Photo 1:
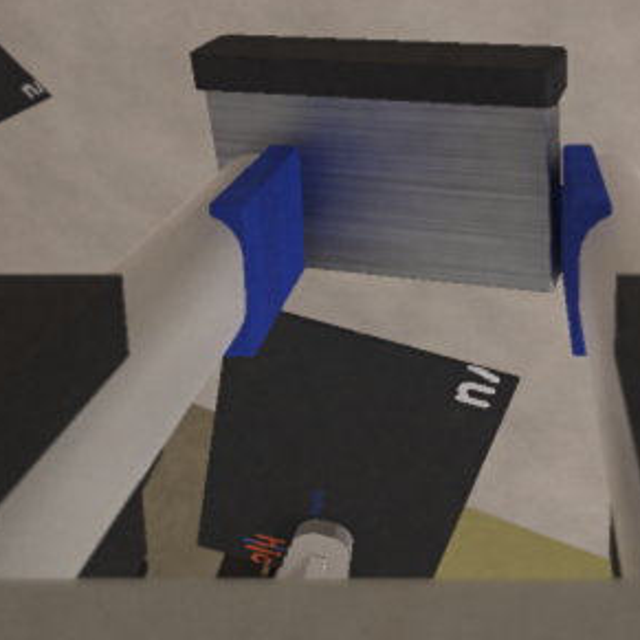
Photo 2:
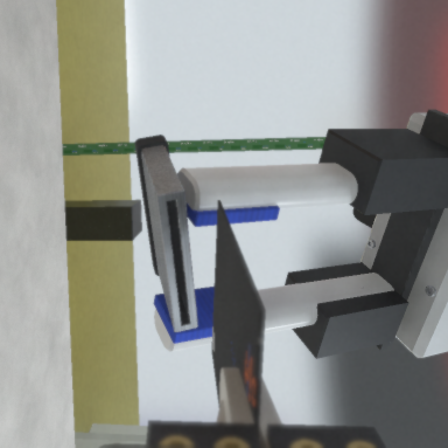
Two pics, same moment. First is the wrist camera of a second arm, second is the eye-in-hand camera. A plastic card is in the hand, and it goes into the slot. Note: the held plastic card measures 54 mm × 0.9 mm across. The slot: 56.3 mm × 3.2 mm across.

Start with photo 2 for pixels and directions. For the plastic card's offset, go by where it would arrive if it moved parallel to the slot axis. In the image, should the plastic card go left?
Yes
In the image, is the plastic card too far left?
No
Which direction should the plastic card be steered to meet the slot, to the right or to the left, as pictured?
It should be steered to the left.
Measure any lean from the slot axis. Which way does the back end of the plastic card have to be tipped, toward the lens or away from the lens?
Away from the lens
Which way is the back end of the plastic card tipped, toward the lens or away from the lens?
Toward the lens
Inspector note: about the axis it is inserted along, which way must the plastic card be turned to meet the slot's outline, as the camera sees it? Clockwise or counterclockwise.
counterclockwise
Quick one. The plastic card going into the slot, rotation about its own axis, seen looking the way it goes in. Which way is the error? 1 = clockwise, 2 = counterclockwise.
1
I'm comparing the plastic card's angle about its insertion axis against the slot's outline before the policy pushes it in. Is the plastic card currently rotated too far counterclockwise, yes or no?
No.
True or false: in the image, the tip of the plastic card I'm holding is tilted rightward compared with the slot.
True
